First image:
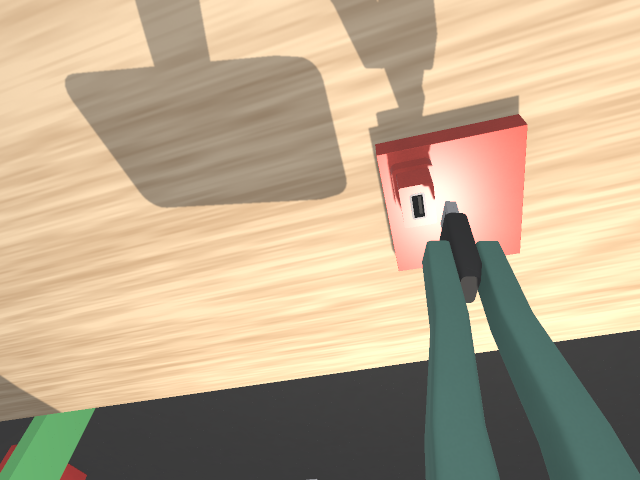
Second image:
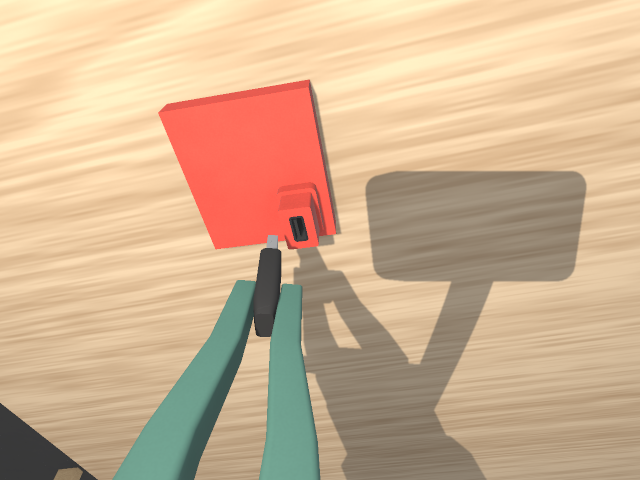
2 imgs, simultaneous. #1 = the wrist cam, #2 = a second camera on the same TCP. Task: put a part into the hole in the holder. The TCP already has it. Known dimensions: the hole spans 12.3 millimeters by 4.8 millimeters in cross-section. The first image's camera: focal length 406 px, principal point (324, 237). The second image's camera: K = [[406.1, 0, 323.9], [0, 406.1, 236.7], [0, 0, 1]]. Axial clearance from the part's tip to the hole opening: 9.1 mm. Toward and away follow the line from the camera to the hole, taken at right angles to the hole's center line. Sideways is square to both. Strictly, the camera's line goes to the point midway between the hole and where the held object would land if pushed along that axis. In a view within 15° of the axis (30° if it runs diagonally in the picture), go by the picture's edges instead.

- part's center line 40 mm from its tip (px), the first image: (465, 278)
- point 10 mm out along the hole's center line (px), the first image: (421, 219)
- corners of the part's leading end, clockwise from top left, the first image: (445, 200), (456, 201), (450, 224), (440, 223)
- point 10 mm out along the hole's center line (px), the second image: (297, 242)
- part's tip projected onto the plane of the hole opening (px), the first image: (444, 200)
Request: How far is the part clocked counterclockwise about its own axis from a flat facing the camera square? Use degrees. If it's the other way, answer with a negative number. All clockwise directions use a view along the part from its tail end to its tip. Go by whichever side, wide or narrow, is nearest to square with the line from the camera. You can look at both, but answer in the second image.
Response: +4.9
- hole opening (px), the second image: (298, 229)
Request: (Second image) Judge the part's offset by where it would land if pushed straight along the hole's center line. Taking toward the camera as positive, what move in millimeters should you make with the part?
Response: 4.4 mm
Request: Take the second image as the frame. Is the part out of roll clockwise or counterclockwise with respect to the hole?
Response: clockwise
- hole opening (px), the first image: (418, 206)
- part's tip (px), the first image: (448, 212)
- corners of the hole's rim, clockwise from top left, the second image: (290, 218), (301, 217), (306, 238), (296, 240)
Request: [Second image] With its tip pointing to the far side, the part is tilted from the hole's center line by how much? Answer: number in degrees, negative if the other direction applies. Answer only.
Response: -0.5
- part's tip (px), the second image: (273, 245)
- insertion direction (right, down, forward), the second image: [0.02, -0.60, 0.80]
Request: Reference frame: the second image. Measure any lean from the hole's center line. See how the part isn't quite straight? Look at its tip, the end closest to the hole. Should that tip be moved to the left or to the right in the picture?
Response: Right
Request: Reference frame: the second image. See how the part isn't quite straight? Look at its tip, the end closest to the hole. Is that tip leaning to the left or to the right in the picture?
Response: Left
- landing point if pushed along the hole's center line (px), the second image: (275, 233)
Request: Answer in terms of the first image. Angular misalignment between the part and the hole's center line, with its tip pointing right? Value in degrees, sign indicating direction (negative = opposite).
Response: +2.2
